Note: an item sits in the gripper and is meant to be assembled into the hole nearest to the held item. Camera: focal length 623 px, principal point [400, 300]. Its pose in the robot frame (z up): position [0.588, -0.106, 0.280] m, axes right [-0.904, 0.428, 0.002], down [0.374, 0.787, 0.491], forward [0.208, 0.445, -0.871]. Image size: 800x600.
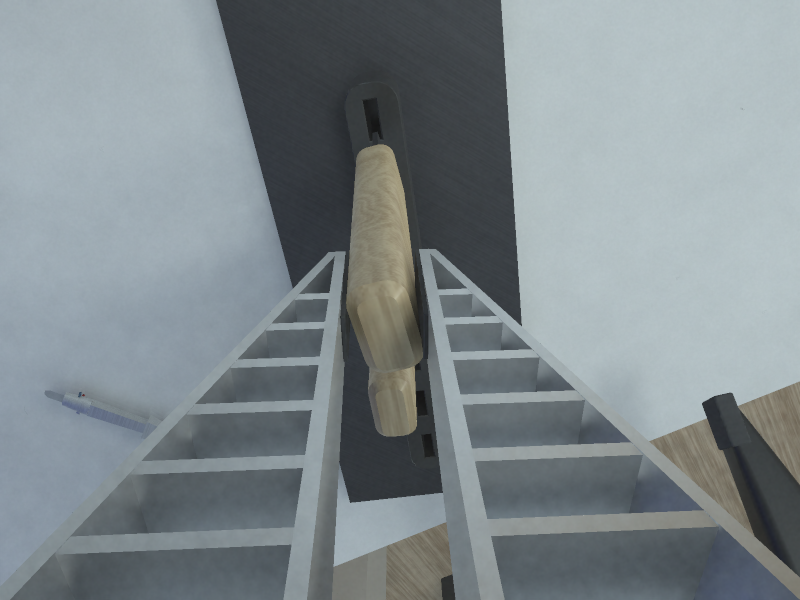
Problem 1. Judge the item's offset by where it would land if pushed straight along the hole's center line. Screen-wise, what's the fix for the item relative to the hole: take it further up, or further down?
Take it further up on the screen.

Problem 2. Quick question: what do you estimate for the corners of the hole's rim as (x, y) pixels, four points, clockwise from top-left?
[362, 101], [375, 99], [382, 139], [369, 141]

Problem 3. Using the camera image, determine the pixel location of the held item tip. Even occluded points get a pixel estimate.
[379, 142]

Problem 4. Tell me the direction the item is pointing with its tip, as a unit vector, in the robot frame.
[0.03, -0.03, -1.00]

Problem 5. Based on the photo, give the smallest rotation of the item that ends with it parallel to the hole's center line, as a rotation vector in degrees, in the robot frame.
[2, 2, 0]

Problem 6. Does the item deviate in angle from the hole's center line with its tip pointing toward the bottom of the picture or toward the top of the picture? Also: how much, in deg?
1° up

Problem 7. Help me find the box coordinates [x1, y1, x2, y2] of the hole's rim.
[362, 99, 382, 141]

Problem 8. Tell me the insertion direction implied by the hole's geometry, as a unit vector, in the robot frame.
[0.00, 0.00, -1.00]

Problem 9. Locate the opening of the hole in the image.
[372, 120]

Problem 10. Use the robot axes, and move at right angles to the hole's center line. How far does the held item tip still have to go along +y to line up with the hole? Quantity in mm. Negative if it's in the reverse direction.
-5.1

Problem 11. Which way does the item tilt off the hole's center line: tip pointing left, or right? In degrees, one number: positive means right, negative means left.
-2

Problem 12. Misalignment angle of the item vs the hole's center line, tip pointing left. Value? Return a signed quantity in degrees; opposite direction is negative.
2

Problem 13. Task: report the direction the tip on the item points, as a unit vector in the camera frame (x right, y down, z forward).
[-0.04, -0.50, 0.86]

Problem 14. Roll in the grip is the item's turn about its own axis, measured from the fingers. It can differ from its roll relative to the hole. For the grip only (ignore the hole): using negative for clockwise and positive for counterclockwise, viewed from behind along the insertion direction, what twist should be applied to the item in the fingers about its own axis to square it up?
-14°

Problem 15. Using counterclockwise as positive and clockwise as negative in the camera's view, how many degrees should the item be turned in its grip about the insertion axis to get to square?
-14°

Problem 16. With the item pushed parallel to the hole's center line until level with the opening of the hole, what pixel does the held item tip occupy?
[380, 132]

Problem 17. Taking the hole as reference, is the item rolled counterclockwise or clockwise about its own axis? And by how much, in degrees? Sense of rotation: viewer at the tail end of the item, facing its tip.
6° counterclockwise

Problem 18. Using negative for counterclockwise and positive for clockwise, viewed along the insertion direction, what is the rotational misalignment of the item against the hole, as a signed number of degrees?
-6°

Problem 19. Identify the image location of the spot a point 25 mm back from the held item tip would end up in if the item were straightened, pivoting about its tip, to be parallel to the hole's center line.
[377, 164]
